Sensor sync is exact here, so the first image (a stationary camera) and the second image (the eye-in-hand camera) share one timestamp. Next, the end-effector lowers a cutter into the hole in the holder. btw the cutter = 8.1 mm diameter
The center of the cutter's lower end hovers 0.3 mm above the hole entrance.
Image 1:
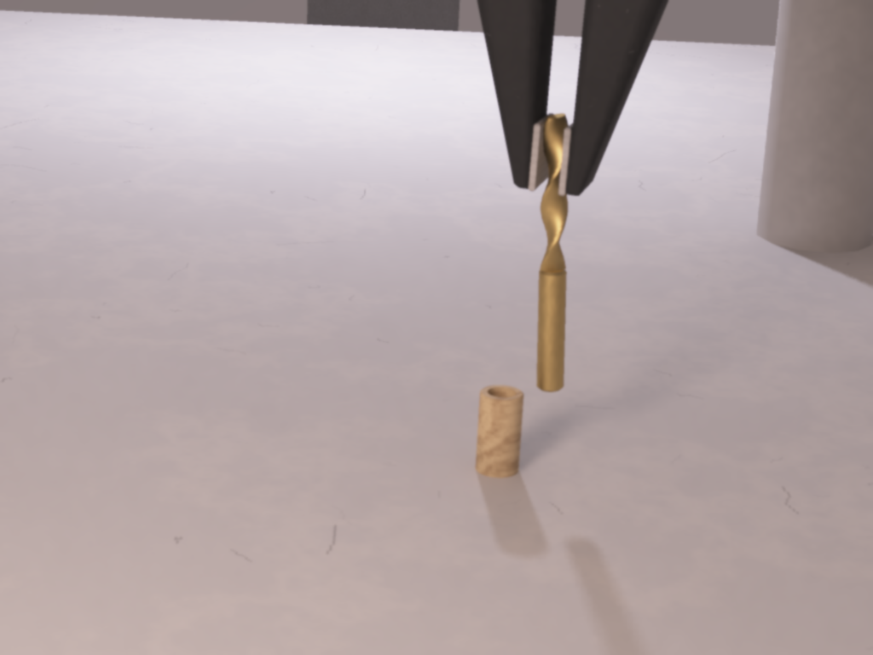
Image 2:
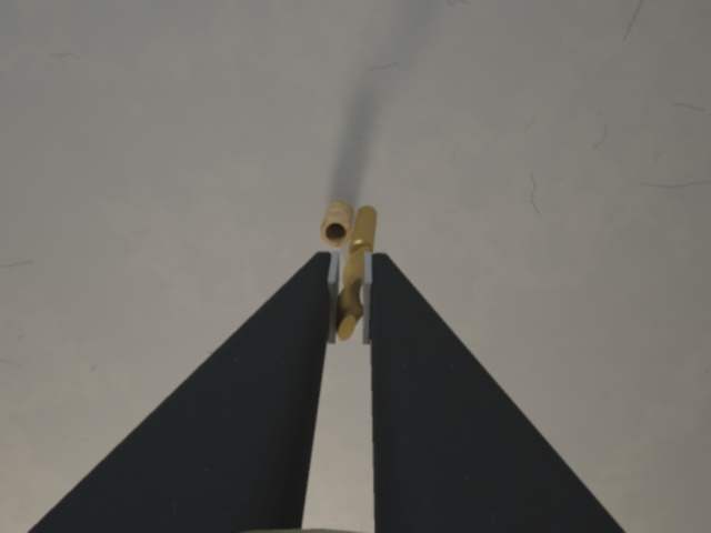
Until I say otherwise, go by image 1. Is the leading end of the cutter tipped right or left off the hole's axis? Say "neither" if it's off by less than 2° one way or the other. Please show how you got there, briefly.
Leading end at (550, 388)
50 mm back along its center line: (553, 226)
If it were straight, that would be at (561, 226)
The difference has a component of 8.1 px left
At about 3.47 px/mm, that's 8.1 / 3.47 = 2.3 mm
Its tail end leans asin(2.3 / 50) = 3° that way, so its leading end points right
Answer: right
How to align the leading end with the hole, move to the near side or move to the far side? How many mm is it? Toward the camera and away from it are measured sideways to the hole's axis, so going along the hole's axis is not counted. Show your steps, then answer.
Image 1: leading end at (550, 388), hole at (501, 392)
Image 2: leading end at (367, 214), hole at (335, 232)
Let g be the gap along the axis, d the offset away from image 1's camera, and s the offset to the right in image 1
s ≈ 14.1 mm
In image 1 it looks 2.2 mm out along the axis: 0.93 g + 0.36 d = 2.2
In image 2 it looks -9.8 mm out along the axis: 0.36 g - 0.85 d - 0.37 s = -9.8
Solving: g = 0.2 mm, d = 5.5 mm
Answer: 5.5 mm to the near side
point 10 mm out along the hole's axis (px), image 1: (503, 360)
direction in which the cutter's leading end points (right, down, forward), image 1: [0.00, 0.94, 0.33]
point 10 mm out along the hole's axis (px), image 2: (333, 241)
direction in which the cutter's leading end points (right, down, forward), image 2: [0.08, -0.43, 0.90]
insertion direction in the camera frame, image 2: [0.04, -0.42, 0.91]
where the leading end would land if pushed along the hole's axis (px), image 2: (367, 214)
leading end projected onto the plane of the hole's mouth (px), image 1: (550, 389)
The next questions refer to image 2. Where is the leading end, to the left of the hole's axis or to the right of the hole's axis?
right
